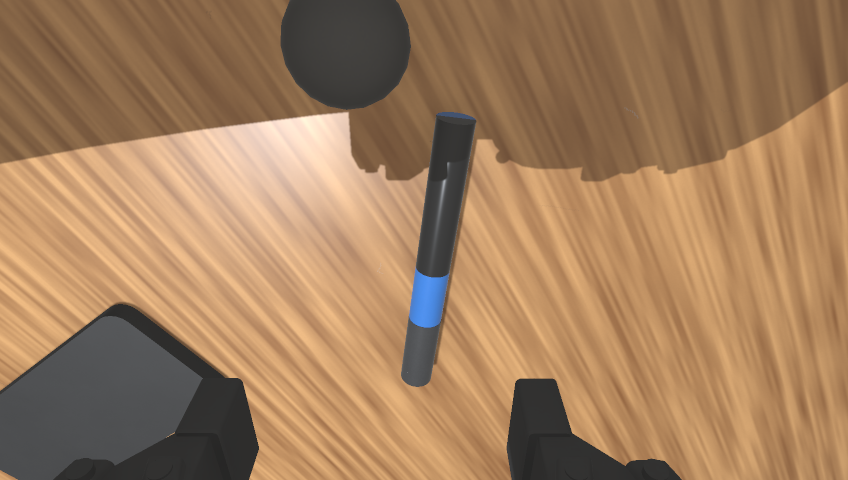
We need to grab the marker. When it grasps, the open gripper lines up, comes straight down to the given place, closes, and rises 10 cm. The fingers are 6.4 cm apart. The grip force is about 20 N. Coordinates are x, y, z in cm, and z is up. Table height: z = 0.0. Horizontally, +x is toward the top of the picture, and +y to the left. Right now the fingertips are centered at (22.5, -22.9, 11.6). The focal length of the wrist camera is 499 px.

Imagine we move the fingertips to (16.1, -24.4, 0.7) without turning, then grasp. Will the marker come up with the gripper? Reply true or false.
true

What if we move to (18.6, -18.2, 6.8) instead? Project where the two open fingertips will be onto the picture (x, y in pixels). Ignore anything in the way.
(183, 381) and (356, 382)

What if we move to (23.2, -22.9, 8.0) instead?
(283, 302) and (494, 302)

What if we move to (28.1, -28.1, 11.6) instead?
(476, 212) and (811, 213)

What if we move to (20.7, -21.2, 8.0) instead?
(244, 362) and (439, 362)
